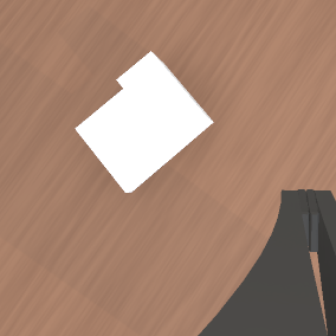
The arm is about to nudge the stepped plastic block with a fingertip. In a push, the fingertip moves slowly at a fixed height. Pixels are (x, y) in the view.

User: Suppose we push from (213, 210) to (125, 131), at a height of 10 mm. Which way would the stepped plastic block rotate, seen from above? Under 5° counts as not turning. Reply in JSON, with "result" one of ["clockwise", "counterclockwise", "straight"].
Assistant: {"result": "clockwise"}
